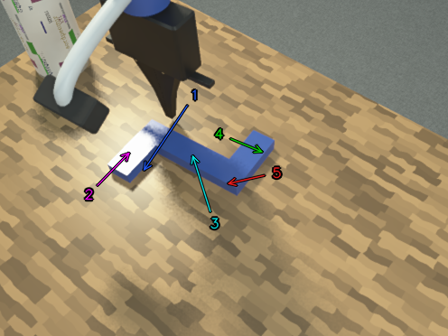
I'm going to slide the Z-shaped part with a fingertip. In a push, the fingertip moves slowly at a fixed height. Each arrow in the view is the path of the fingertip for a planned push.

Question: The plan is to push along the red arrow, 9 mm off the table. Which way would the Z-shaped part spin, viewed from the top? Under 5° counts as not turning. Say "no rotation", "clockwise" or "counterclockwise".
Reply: clockwise
